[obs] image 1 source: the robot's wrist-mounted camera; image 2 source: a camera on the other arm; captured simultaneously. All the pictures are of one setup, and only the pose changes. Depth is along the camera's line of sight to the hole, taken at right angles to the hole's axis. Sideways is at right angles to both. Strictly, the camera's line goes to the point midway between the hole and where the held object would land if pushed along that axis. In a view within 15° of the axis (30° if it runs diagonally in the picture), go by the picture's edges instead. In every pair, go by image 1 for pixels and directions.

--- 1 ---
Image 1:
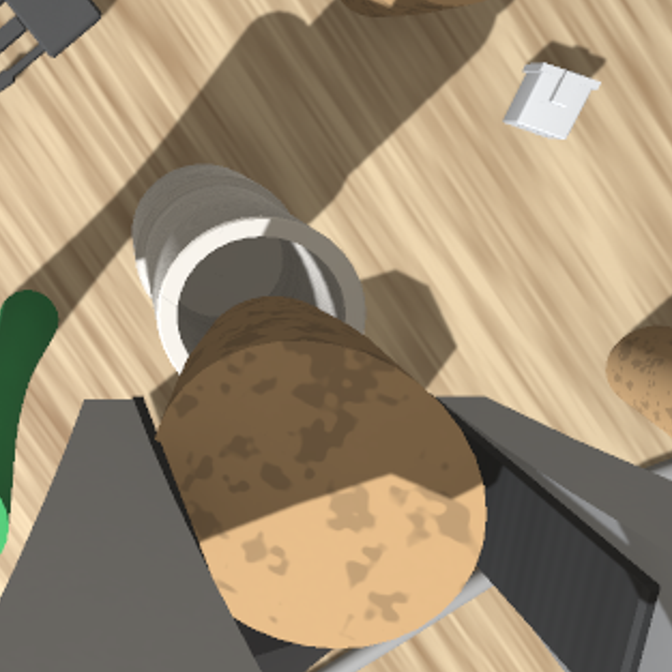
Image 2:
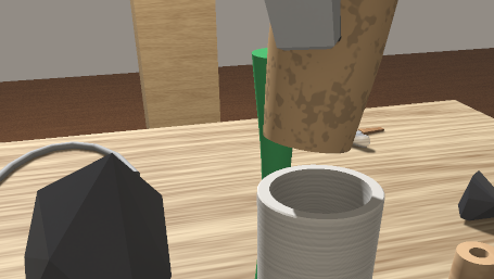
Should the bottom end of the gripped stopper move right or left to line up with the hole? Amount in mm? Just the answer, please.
0.0 mm
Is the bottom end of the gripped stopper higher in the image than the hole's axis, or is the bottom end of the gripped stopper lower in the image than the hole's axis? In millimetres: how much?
4.7 mm lower
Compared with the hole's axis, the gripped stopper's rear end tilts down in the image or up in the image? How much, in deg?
6° up
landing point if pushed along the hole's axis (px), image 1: (258, 341)

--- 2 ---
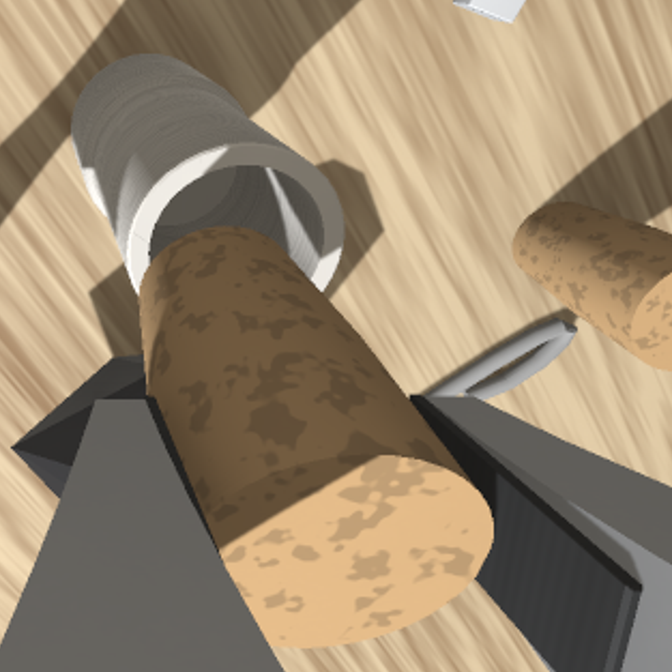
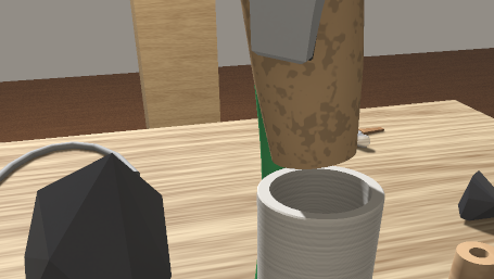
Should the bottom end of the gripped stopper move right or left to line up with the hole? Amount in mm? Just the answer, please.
6.5 mm right
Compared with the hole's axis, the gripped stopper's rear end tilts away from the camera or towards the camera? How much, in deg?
6° away
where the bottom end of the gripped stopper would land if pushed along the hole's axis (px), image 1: (201, 269)
